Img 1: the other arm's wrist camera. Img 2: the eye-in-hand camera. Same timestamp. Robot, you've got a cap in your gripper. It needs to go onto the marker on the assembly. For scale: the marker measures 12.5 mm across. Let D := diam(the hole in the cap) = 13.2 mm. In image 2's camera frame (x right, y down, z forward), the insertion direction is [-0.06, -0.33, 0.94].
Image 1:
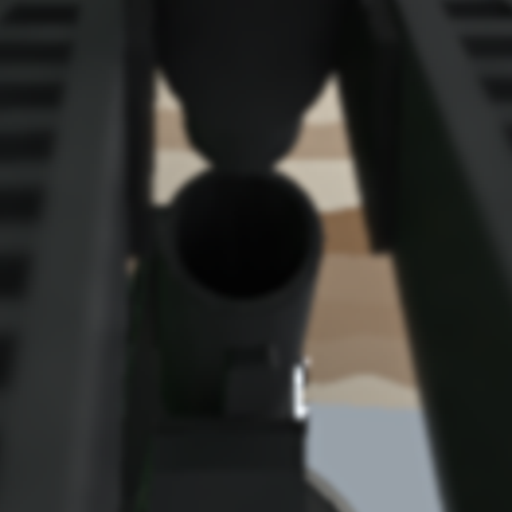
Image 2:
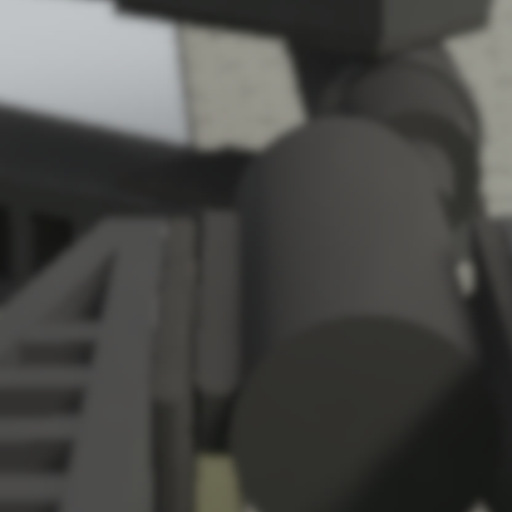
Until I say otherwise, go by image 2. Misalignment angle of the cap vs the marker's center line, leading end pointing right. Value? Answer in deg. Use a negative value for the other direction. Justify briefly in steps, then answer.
Leading end at [336, 216]
30 mm back along its center line: [353, 349]
If it were straight, that would be at [370, 341]
The difference has a component of 18.2 px left
At about 15.45 px/mm, that's 18.2 / 15.45 = 1.2 mm
Its rear end leans asin(1.2 / 30) = 2° that way, so its leading end points right
So: 2
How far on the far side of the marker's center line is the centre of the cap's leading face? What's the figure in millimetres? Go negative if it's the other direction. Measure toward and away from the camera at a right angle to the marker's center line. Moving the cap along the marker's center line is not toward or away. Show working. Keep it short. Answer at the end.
Image 2: leading end at [336, 216], marker at [426, 207]
Image 1: leading end at [242, 235], marker at [240, 156]
Let g be the gap along the axis, d the offset away from image 2's camera, and s the offset to the right in image 2
s ≈ -6.8 mm
In image 2 it looks -2.0 mm out along the axis: 0.29 g + 0.96 d + 0.06 s = -2.0
In image 1 it looks 7.5 mm out along the axis: 0.38 g - 0.22 d - 0.9 s = 7.5
Solving: g = 2.3 mm, d = -2.3 mm
So: -2.3
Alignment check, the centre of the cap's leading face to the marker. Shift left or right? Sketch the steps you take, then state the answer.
Leading end at [336, 216], marker at [426, 207]
Gap along the axis ≈ 2.3 mm
Pushed straight on, it lands at [334, 208]
Its miss has a component of 87.9 px left
Scale that way ≈ 12.86 px/mm
Offset = 87.9 / 12.86 = 6.8 mm
So: right
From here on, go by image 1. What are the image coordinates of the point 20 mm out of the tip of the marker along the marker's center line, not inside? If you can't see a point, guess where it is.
[236, 229]
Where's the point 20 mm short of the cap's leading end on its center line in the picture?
[234, 307]
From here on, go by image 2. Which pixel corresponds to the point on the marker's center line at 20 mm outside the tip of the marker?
[458, 283]
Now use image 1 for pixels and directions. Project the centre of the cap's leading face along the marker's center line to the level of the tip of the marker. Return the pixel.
[243, 227]
